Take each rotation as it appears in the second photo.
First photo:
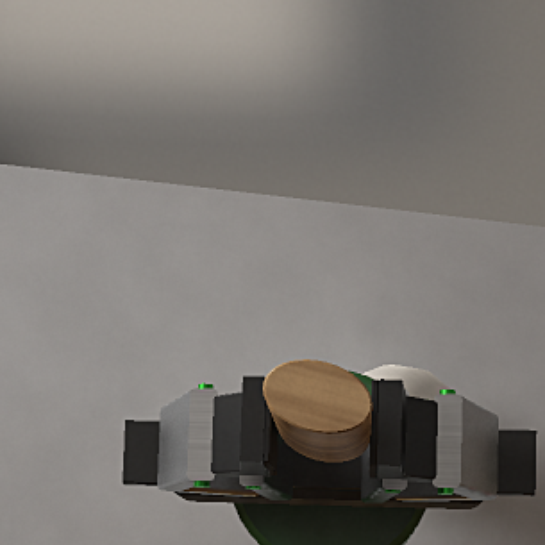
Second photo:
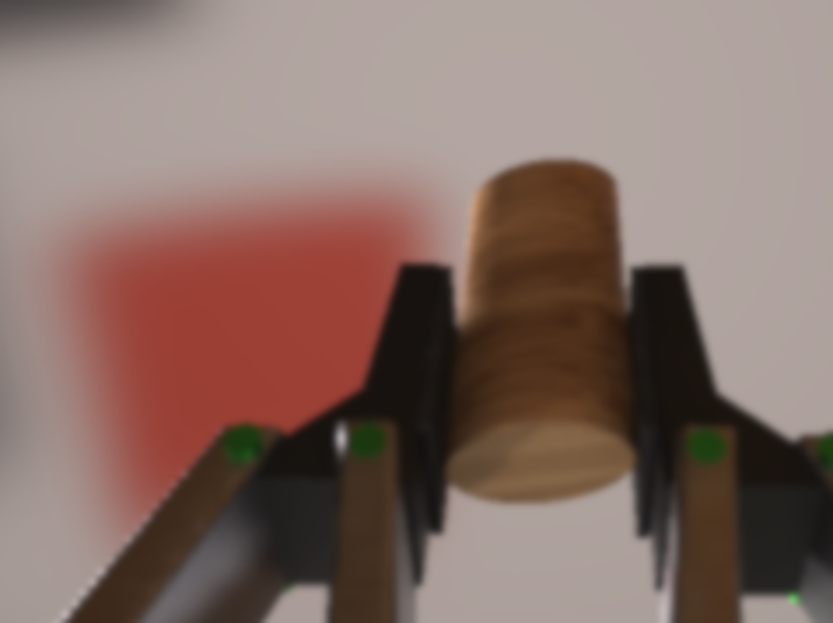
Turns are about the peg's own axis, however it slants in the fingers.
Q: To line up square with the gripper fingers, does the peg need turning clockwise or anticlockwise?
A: Clockwise
